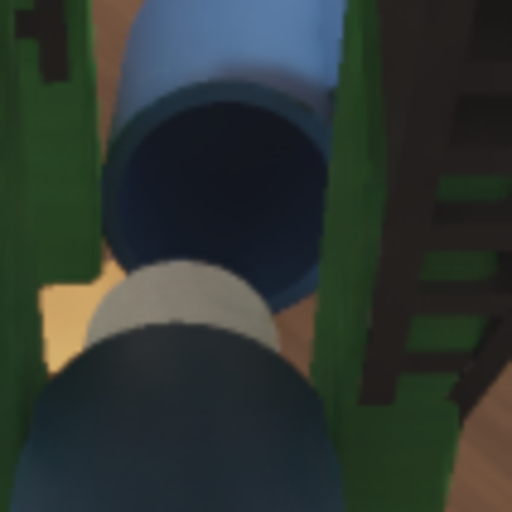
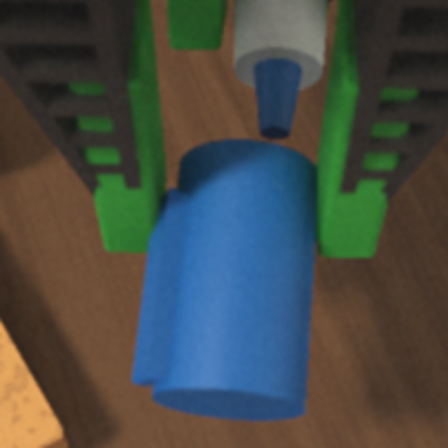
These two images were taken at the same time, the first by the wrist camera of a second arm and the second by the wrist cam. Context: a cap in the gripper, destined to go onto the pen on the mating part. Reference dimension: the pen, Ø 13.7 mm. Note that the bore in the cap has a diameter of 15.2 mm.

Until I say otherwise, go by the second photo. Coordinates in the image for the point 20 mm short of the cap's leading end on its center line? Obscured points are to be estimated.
[235, 319]
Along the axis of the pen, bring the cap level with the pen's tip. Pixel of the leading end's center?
[251, 122]
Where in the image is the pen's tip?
[274, 133]
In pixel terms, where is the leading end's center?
[249, 168]
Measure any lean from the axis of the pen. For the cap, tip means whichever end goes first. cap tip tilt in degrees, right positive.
2
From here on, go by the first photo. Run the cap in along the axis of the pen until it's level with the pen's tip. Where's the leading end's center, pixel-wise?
[228, 244]
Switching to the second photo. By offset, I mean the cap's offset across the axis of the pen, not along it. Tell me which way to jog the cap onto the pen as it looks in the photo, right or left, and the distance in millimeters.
Right, 3.1 millimeters
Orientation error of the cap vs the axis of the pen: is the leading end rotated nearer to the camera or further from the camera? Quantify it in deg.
0°
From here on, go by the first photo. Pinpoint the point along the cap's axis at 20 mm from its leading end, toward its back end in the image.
[232, 108]
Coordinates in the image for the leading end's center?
[227, 206]
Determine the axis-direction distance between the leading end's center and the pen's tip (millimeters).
6.7 mm
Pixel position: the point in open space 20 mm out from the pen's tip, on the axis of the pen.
[185, 177]
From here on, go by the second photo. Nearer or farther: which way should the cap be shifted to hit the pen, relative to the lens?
Farther
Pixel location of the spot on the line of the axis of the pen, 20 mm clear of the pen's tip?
[268, 275]
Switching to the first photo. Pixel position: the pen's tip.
[182, 287]
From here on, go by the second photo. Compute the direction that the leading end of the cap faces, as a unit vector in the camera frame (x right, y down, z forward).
[0.09, -0.92, 0.39]
